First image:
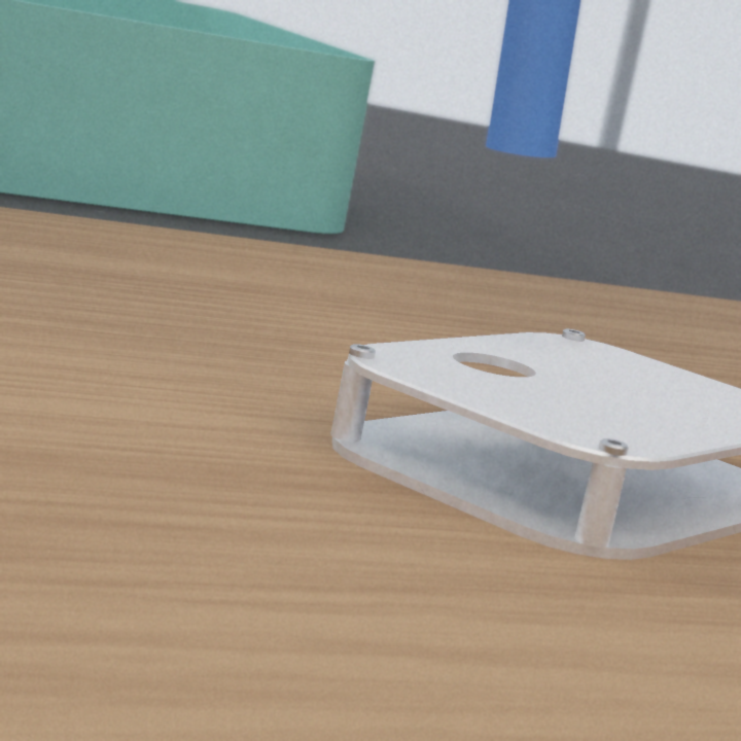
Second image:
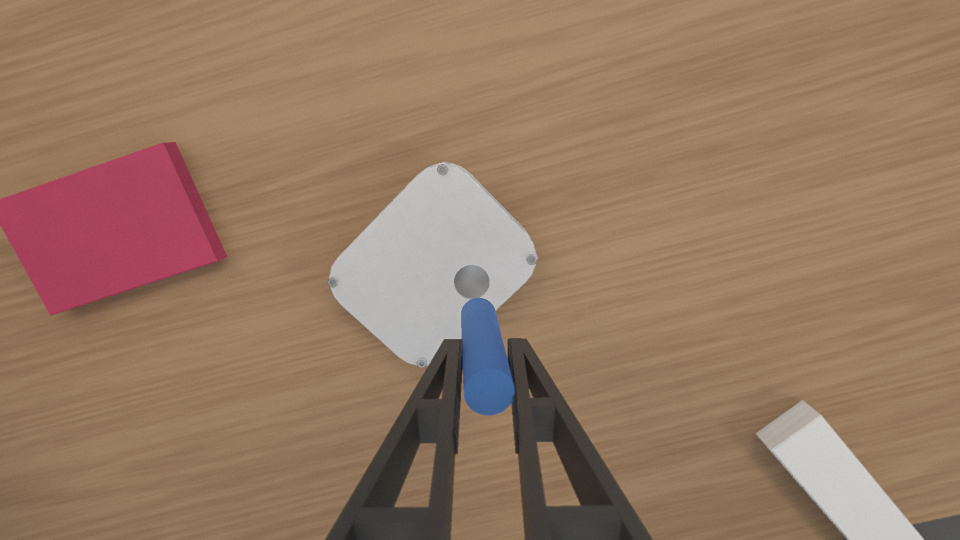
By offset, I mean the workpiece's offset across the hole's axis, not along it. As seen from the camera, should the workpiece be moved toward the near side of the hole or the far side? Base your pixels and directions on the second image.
near
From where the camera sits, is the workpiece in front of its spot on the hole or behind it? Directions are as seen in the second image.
behind
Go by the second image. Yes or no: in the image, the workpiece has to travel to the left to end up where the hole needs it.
Yes
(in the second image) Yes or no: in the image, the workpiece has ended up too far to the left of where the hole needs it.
No
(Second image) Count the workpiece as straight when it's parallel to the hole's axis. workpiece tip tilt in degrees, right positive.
-3
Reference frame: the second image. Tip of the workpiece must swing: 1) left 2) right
2
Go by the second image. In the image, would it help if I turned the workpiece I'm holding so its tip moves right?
Yes
